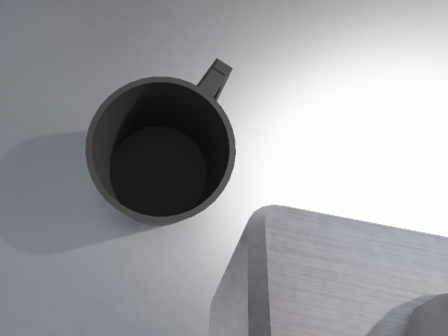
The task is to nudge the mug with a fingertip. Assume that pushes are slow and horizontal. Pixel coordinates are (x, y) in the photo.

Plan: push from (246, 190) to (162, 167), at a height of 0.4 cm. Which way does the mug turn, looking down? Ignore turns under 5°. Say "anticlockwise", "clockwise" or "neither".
neither
